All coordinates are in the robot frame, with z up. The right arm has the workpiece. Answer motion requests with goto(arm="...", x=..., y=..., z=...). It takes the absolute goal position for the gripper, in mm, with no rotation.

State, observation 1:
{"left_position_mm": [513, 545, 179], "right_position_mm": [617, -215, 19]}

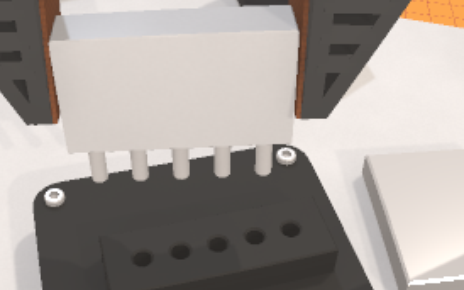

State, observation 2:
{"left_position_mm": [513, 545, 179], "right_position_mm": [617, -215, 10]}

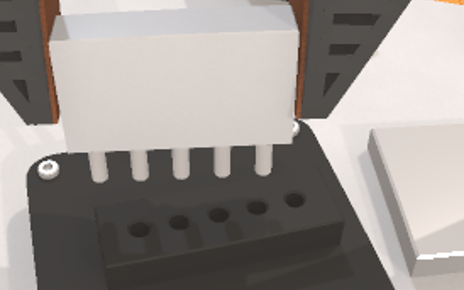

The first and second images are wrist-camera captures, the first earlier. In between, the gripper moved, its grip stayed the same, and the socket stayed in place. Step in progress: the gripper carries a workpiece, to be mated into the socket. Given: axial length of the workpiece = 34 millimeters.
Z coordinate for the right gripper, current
10
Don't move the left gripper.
goto(arm="left", x=513, y=545, z=179)
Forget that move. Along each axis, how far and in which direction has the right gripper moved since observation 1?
[0, 0, -9]
